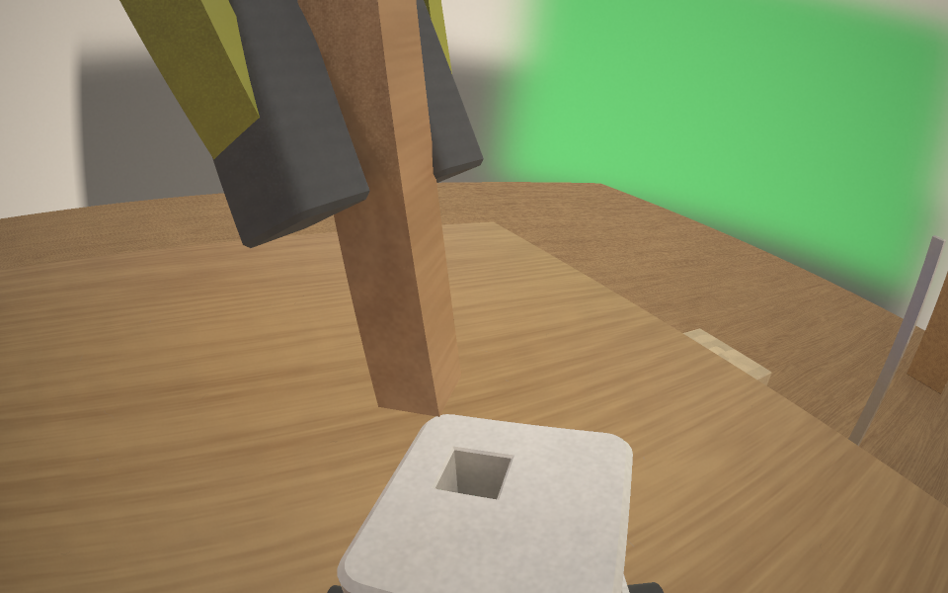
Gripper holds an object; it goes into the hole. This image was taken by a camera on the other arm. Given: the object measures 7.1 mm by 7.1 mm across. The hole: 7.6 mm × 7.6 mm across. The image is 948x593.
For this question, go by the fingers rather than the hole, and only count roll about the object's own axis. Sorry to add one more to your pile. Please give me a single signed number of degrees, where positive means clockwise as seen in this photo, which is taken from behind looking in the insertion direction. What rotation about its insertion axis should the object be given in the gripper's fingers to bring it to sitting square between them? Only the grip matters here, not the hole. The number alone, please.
15.9
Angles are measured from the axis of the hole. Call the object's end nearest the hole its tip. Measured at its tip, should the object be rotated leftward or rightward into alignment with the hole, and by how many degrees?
Leftward, 3.4°
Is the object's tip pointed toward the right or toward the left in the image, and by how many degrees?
Toward the right, 3.4°
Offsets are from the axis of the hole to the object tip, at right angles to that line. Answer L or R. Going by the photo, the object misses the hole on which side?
L
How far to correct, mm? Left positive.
-5.4 mm
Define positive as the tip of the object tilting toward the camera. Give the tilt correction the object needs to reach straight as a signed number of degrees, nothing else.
5.8
